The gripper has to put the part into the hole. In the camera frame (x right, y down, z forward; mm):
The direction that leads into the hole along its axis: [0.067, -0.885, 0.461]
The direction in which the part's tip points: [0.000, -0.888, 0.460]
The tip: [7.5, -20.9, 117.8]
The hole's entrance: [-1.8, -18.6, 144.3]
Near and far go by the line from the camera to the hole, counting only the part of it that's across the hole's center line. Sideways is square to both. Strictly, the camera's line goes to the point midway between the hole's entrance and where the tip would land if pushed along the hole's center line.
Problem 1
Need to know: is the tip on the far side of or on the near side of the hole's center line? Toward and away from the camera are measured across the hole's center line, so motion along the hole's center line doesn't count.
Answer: near side
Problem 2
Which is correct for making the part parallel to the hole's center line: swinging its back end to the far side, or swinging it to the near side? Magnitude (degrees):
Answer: 0.1° to the near side
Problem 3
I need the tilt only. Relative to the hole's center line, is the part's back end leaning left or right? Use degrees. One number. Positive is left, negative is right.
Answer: -3.8
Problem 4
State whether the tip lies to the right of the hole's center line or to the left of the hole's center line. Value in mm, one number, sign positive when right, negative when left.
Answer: 9
